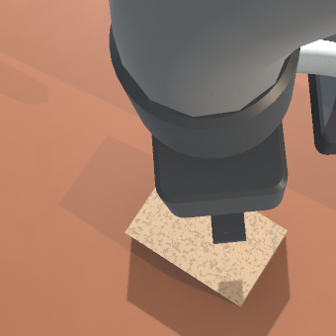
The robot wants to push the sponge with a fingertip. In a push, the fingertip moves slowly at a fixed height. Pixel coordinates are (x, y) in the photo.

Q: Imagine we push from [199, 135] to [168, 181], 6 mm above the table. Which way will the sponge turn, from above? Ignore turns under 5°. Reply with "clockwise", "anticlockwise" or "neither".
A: anticlockwise
